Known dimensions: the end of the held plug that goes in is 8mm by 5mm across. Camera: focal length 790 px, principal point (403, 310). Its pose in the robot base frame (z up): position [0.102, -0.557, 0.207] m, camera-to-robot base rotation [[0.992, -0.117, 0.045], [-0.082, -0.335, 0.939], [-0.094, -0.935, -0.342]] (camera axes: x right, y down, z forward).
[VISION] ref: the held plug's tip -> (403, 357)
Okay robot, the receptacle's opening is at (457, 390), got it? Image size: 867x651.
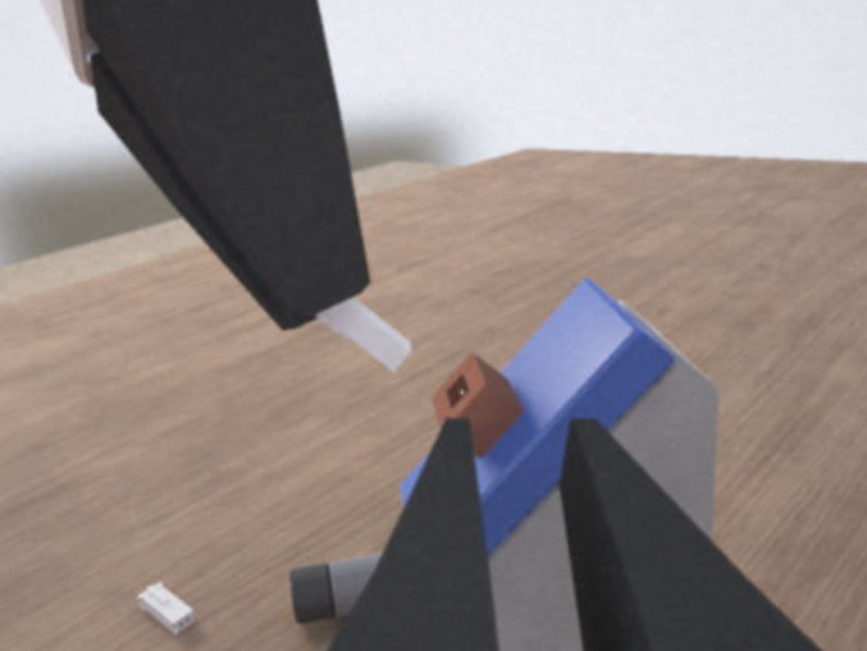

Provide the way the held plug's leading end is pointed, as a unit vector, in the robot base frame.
[0.70, -0.15, -0.70]

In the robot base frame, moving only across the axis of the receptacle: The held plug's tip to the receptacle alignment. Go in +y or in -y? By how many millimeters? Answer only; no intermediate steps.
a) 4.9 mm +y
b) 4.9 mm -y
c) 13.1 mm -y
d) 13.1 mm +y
a

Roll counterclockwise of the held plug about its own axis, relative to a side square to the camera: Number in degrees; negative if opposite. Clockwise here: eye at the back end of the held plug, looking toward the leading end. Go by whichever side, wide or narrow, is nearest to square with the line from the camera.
-12

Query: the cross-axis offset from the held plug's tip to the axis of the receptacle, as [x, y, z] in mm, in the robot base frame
[-0.3, 4.9, -0.3]

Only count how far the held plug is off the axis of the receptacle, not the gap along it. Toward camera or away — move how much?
4.8 mm away from the camera.

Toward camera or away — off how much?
4.8 mm toward the camera.

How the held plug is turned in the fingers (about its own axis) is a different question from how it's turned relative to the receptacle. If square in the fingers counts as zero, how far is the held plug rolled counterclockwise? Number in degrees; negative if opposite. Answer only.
-29

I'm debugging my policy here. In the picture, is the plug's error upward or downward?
Downward

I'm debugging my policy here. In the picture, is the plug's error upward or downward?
Downward

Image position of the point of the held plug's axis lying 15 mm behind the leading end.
(343, 310)

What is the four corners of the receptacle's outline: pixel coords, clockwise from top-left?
(462, 372), (469, 390), (451, 409), (446, 391)

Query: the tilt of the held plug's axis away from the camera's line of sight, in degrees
80°

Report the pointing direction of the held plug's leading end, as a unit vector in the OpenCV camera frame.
[0.77, 0.62, 0.13]

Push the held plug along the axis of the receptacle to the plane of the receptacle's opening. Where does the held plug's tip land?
(462, 399)

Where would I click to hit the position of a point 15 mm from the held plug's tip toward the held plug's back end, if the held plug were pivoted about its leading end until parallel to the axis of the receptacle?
(342, 313)
